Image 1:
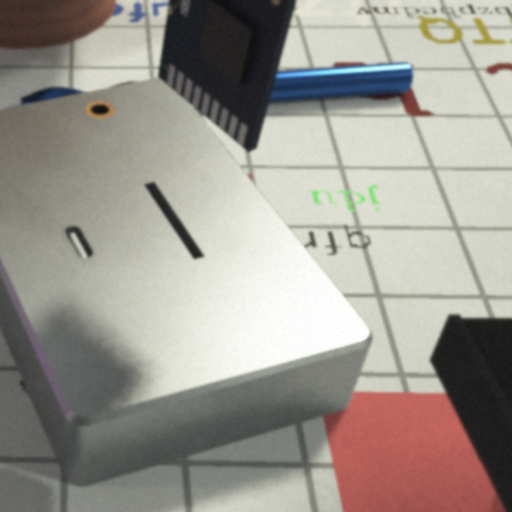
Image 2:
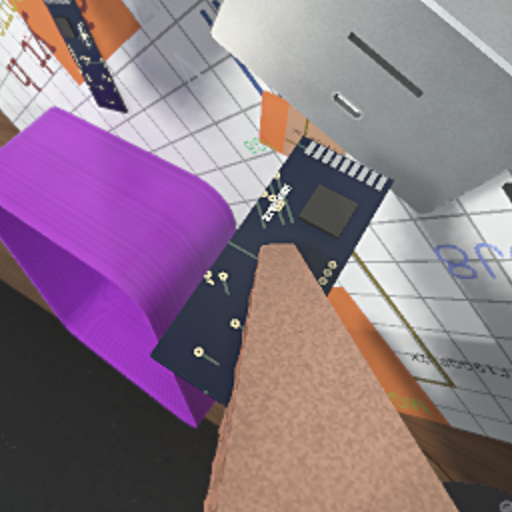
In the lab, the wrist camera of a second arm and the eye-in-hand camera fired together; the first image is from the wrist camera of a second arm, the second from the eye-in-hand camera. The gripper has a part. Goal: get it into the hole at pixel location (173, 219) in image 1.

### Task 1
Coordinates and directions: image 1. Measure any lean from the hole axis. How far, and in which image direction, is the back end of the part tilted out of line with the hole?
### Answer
3° to the right

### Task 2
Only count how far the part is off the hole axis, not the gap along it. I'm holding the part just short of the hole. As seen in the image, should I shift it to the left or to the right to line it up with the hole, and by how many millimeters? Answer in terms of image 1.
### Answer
To the left, 2.9 mm

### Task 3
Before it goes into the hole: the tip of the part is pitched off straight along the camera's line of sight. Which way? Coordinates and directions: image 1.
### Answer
Away from the lens

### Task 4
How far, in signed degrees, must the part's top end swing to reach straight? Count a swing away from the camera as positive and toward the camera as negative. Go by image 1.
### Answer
+4°

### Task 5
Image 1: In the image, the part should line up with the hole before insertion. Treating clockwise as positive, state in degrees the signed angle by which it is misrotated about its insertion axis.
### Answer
-16°

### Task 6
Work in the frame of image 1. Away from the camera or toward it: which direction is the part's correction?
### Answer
Away from the camera.

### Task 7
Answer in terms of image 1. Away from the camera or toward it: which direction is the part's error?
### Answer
Toward the camera.
